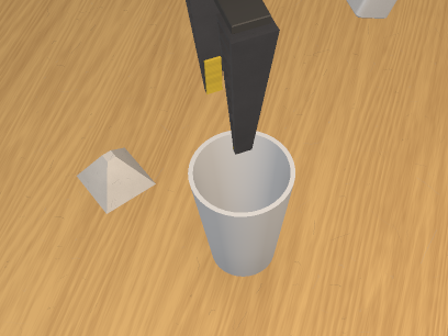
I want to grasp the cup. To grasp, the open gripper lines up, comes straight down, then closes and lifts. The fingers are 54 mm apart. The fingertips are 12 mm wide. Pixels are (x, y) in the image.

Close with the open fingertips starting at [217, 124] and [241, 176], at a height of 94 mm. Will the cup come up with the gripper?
Yes
